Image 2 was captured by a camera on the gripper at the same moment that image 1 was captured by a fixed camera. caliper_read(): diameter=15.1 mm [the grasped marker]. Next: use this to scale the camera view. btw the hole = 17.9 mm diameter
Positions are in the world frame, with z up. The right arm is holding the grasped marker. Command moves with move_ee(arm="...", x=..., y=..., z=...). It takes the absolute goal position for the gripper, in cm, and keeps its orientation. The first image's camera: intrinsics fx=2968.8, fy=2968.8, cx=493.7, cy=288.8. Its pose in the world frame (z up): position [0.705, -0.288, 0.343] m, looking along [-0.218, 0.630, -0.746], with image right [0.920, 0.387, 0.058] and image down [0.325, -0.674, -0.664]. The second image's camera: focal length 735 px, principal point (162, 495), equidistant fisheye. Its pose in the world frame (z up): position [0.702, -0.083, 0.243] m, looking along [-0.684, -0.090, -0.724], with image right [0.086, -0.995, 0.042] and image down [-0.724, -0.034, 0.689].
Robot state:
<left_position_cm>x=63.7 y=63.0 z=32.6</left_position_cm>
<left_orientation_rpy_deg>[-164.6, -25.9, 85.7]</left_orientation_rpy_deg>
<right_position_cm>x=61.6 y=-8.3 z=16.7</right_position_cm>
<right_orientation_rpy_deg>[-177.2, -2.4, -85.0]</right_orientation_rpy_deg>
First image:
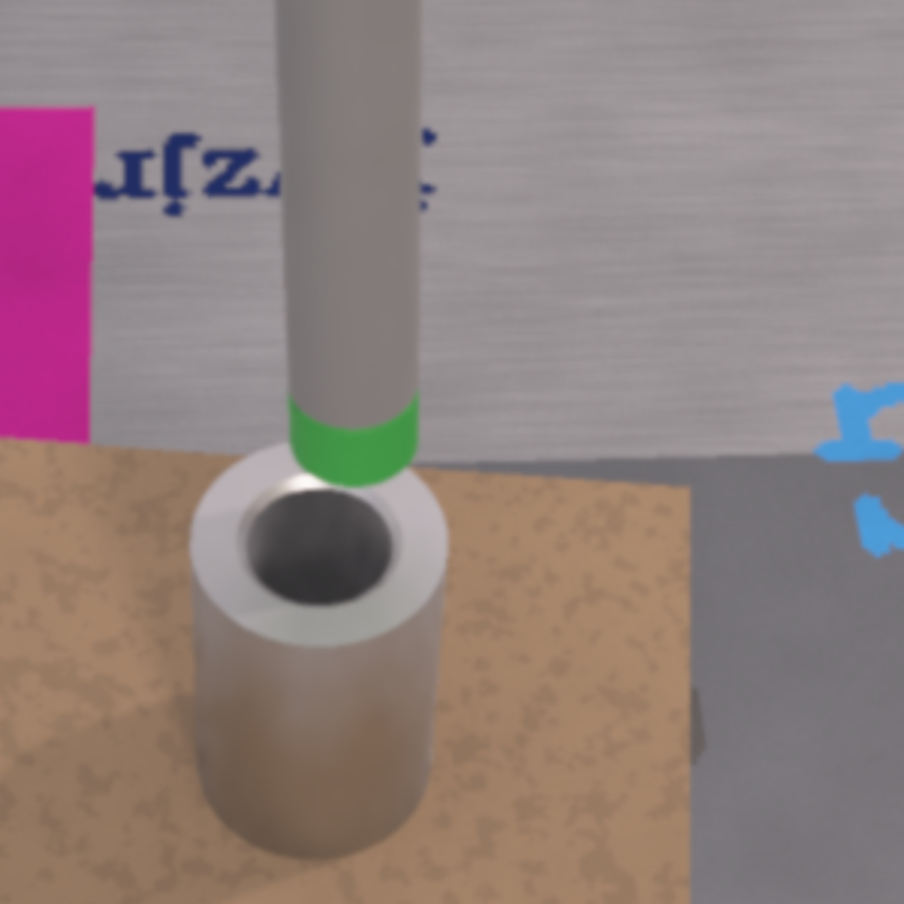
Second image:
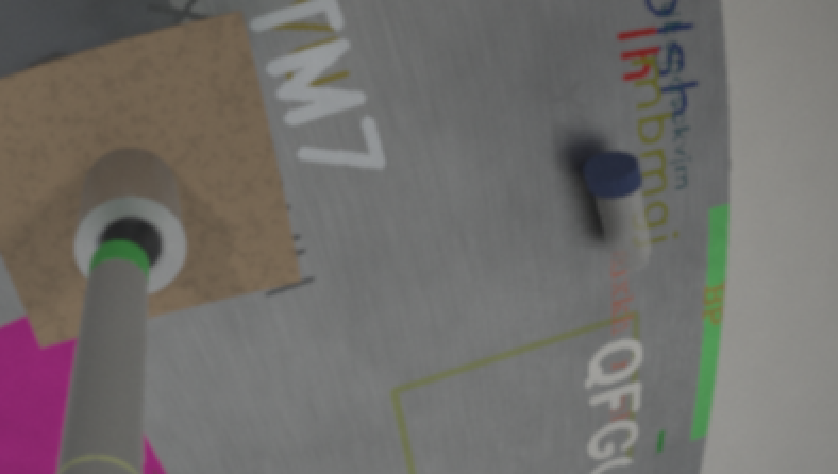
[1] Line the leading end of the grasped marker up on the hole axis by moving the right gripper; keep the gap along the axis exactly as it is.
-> move_ee(arm="right", x=61.3, y=-8.6, z=16.7)
